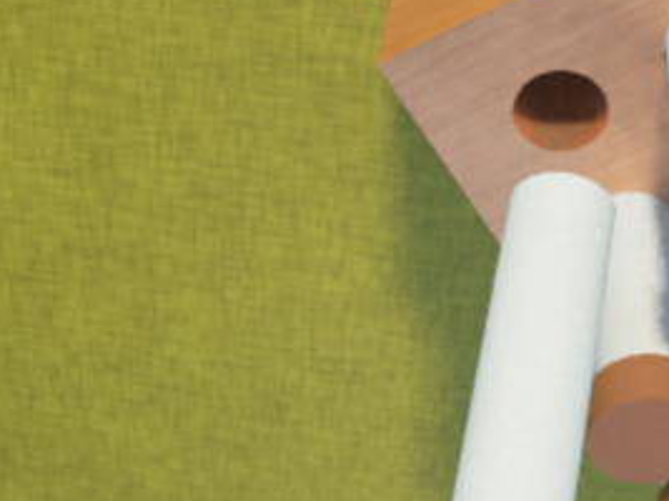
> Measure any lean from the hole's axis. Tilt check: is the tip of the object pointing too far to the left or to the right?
right
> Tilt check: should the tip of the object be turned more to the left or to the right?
left
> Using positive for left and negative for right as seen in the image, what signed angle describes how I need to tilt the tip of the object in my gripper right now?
9°
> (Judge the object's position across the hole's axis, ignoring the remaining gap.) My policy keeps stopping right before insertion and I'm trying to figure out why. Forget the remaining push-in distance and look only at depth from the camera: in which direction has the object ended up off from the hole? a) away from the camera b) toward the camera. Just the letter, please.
b
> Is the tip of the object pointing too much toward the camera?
Yes
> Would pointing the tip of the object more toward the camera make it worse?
Yes
